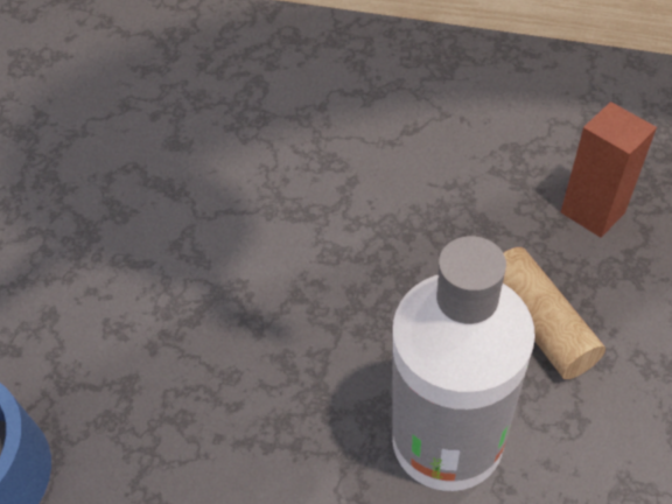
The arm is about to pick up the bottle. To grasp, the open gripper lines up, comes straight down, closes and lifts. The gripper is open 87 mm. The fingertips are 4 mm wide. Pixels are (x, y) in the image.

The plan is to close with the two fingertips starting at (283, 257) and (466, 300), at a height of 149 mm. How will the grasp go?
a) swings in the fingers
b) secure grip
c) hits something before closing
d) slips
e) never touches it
c
